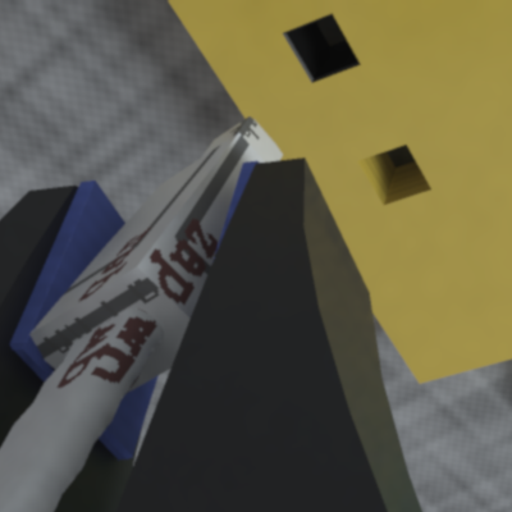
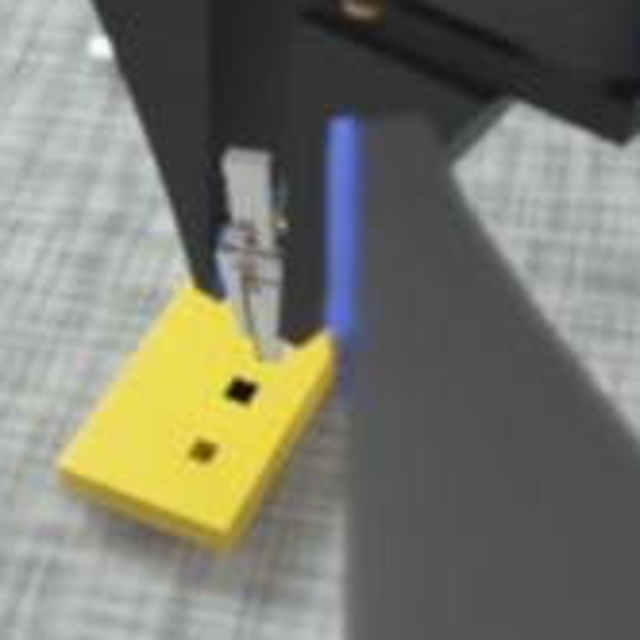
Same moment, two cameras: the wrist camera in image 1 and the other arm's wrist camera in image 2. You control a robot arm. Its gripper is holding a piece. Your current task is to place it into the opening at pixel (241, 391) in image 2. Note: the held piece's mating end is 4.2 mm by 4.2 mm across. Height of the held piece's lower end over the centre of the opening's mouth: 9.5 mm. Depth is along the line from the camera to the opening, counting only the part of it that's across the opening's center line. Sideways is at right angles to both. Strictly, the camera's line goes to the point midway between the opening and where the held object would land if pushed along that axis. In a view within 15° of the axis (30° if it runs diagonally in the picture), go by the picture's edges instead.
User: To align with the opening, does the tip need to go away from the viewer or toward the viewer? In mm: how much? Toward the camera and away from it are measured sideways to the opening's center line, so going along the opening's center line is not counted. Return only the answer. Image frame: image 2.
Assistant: Away, 1 mm

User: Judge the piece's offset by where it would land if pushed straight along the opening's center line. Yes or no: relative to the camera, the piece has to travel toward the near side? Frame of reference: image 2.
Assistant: No

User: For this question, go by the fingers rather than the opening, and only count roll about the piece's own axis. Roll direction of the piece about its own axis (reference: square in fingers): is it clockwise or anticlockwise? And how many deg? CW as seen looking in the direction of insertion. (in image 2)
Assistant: Anticlockwise, 24.1°

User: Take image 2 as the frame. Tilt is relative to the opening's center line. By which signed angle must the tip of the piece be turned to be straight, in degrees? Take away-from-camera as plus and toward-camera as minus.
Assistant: -3.0°

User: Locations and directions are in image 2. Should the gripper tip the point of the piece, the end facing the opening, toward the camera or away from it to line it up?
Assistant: Toward the camera

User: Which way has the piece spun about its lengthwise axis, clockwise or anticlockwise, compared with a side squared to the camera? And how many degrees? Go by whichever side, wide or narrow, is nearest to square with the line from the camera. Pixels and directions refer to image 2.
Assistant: Unclear from this view: probably between 40.0° clockwise and 8.0° anticlockwise. I'd look again from closer, or from another side.

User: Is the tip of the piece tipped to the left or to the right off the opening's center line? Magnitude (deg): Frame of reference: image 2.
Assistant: Right, 2.2°

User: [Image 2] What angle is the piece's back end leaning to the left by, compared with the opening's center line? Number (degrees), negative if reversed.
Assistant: 2.2

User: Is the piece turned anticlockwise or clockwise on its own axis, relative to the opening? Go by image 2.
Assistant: Anticlockwise

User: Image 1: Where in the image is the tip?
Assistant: (254,138)

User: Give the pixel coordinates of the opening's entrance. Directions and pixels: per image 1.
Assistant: (321,49)

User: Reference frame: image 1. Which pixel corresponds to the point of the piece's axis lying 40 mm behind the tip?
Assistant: (41,453)

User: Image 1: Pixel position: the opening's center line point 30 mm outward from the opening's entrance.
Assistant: (225,237)

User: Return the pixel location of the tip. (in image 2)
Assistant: (272,358)

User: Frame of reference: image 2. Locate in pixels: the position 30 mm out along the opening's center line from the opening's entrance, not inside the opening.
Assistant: (229,273)

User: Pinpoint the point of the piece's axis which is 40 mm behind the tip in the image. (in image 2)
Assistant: (251,193)

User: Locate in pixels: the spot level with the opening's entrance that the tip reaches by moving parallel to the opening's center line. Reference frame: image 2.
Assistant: (275,392)

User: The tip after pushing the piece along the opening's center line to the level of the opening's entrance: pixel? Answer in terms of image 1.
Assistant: (281,88)
